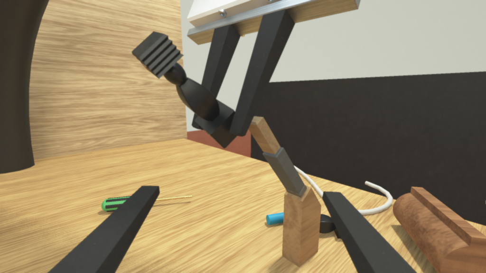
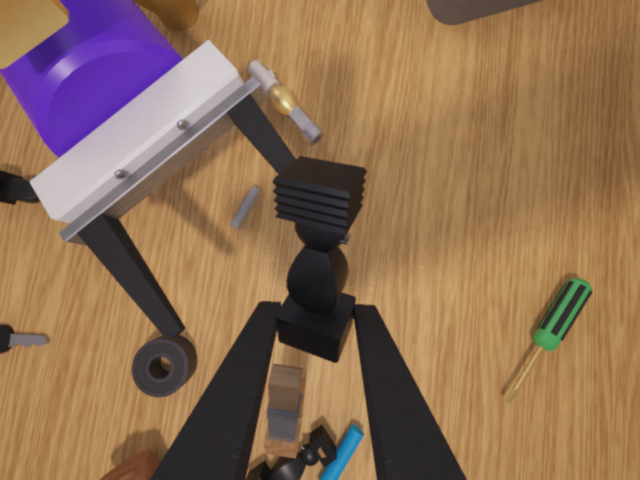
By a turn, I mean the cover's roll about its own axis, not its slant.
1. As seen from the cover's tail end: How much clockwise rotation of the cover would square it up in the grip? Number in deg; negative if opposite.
-20
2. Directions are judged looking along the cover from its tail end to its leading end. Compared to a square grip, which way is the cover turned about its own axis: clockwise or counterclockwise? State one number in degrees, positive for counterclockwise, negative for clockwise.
-20
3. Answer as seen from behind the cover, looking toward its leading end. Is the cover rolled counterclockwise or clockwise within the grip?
clockwise
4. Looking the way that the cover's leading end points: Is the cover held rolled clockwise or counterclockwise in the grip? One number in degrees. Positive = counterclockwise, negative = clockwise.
-20
